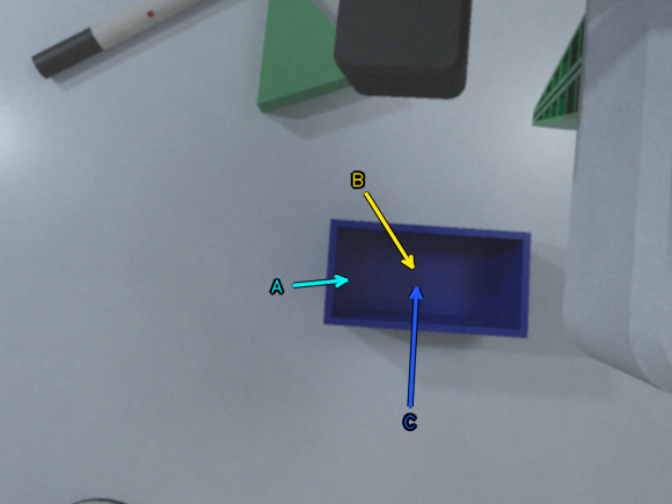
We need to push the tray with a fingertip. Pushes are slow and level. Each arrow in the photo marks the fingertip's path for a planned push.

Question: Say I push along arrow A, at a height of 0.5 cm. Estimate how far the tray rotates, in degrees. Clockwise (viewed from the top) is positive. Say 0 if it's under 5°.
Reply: 0
